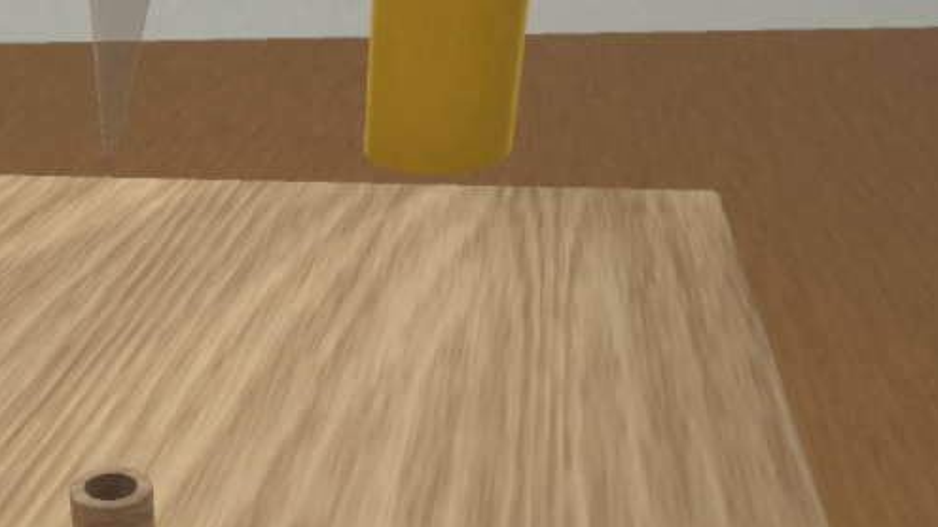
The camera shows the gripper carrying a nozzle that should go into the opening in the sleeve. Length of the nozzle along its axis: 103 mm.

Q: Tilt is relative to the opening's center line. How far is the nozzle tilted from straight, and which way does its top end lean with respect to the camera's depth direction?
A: 8.2 degrees, top end toward the camera
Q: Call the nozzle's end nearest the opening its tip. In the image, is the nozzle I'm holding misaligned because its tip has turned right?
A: No
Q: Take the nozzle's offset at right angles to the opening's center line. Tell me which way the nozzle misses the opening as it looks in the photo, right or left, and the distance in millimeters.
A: Right, 4.0 millimeters
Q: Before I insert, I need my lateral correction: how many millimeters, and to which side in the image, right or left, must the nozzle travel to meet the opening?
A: 4.0 mm, left
